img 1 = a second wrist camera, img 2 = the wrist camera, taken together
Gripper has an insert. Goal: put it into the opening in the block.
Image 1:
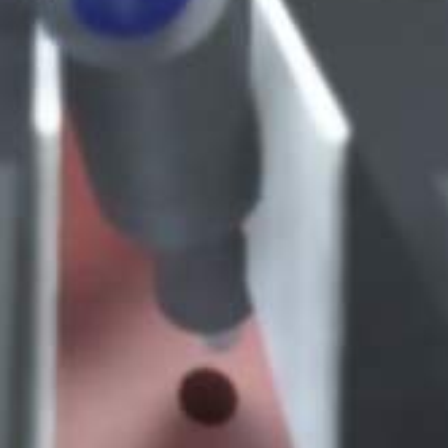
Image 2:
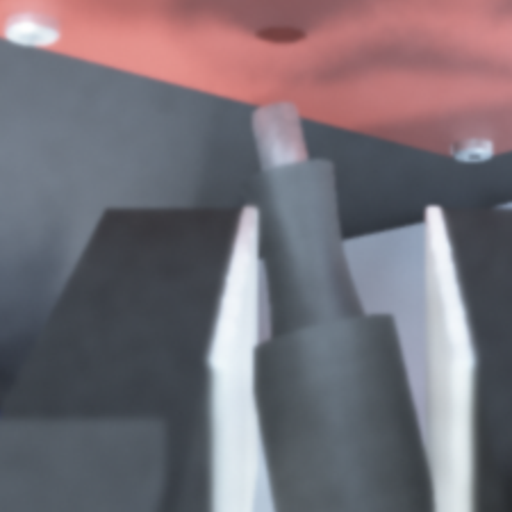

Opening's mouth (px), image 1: (208, 396)
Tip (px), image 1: (219, 329)
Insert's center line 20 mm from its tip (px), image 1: (177, 165)
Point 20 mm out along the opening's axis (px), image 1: (228, 238)
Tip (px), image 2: (273, 110)
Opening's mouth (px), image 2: (280, 35)
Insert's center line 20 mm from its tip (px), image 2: (321, 341)
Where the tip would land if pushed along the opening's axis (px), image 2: (275, 41)
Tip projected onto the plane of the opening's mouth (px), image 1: (213, 377)
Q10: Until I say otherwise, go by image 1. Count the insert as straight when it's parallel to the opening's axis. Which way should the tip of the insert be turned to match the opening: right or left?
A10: Left
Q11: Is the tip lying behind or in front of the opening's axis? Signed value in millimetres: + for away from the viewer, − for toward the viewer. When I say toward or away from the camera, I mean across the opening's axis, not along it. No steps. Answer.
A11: 1.6
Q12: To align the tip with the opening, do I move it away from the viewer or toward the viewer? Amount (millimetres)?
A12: 1.6 mm toward
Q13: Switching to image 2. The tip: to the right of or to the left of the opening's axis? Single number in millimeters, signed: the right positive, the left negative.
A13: -0.5
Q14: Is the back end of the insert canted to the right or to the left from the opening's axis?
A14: Right
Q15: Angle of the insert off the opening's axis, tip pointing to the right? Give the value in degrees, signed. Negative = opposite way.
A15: -13
